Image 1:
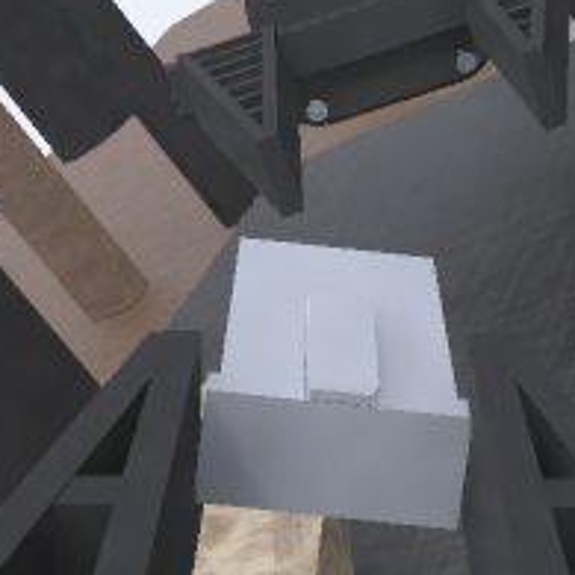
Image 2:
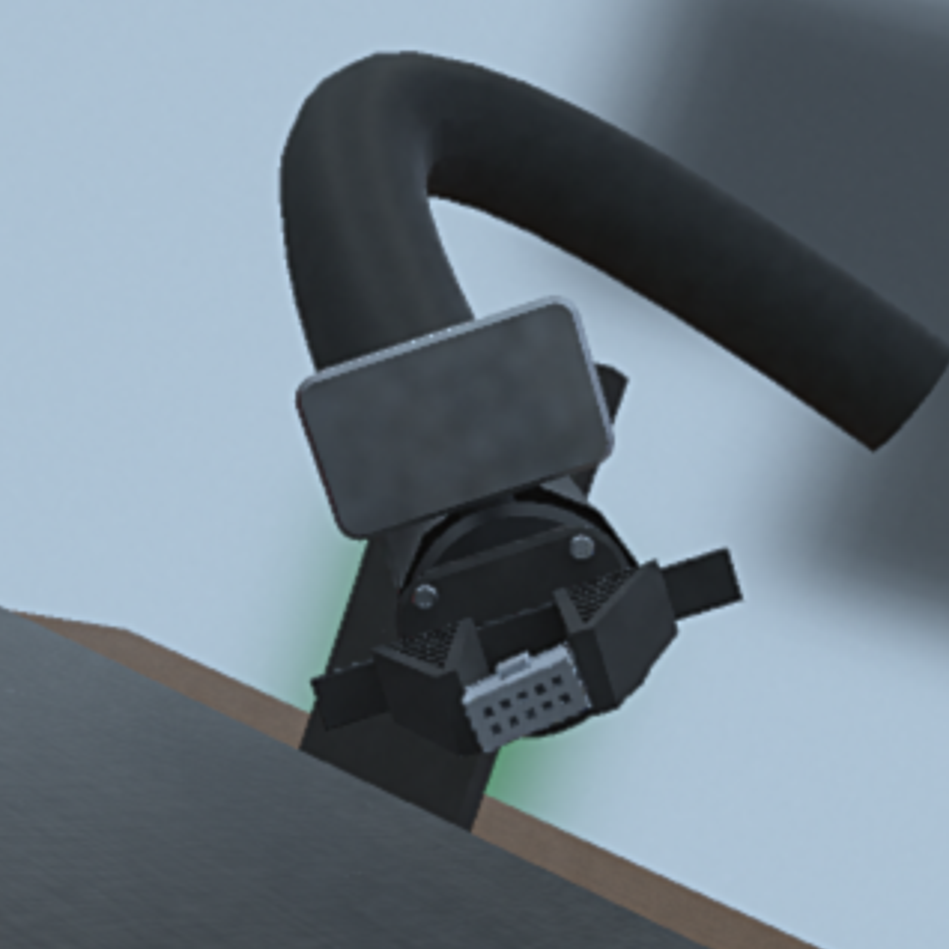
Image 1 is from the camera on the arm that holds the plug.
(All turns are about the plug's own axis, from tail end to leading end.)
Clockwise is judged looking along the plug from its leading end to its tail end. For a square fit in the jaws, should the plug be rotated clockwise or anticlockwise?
Clockwise
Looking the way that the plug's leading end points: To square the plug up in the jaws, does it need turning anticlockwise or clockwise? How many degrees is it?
Anticlockwise, 6.5°
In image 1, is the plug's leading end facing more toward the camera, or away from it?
Away
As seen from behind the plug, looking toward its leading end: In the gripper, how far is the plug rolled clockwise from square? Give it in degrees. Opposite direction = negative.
6.5
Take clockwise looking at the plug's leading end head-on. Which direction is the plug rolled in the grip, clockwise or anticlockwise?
Anticlockwise
